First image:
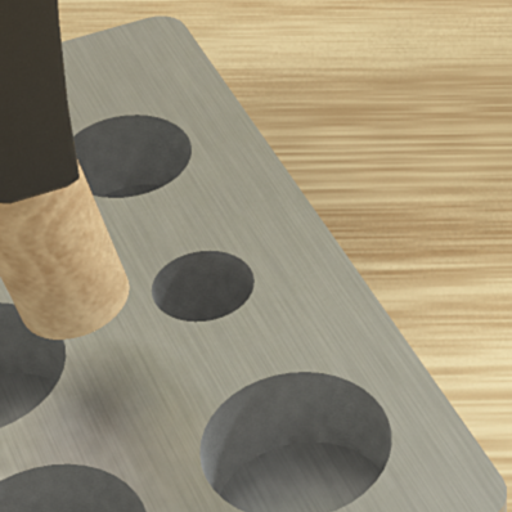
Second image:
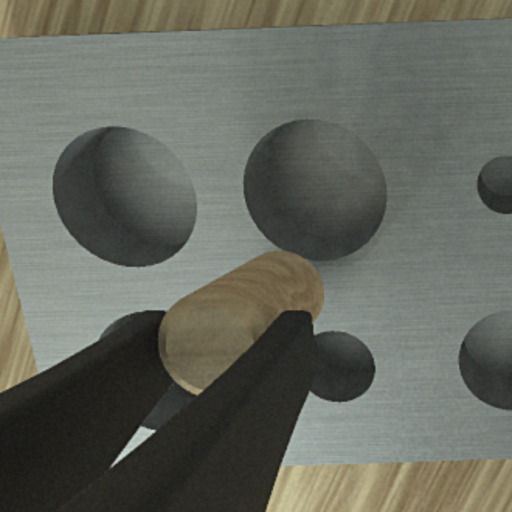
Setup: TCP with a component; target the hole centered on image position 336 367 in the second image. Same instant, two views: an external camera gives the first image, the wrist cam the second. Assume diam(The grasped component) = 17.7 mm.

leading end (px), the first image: (79, 306)
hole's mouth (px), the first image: (203, 285)
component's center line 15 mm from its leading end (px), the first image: (49, 242)
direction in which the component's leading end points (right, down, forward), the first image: [0.10, 0.69, 0.72]
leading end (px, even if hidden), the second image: (283, 291)
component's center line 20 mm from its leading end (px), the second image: (256, 312)
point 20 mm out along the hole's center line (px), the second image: (316, 406)
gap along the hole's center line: 11.1 mm
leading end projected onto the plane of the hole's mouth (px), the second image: (296, 275)
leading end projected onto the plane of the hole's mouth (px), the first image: (90, 352)
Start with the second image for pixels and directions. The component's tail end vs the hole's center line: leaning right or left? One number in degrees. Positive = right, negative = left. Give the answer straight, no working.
1
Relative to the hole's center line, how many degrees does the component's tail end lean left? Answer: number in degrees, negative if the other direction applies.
-1
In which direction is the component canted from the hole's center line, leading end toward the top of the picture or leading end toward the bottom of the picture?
down
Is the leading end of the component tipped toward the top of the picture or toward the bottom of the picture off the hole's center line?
down
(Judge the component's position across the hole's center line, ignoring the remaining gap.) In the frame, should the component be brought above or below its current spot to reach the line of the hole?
Below
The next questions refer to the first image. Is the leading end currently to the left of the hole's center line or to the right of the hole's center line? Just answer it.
left
